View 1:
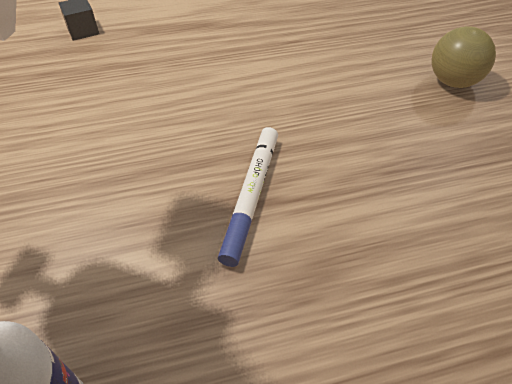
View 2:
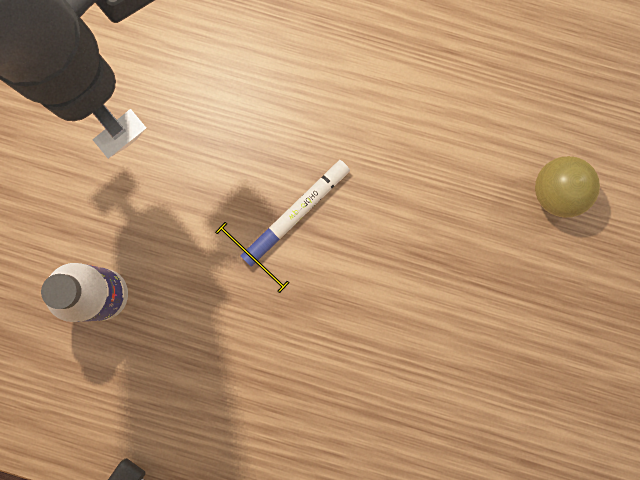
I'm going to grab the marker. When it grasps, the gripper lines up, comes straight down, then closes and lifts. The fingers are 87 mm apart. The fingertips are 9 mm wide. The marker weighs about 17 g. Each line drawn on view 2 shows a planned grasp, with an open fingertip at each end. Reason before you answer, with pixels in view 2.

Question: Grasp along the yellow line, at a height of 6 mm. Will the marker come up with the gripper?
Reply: Open fingertips: (221, 227) and (283, 286)
Way in: clear.
The fingers overlap it by 10 mm from their tips.
Width at the pads: 15 mm
Once gripped, the pads press on it head-on.
Weight: about 17 g
Center of mass: (295, 213), 62 mm horizontally from the middle of where it's gripped
The pads can hold that.
Answer: Yes.
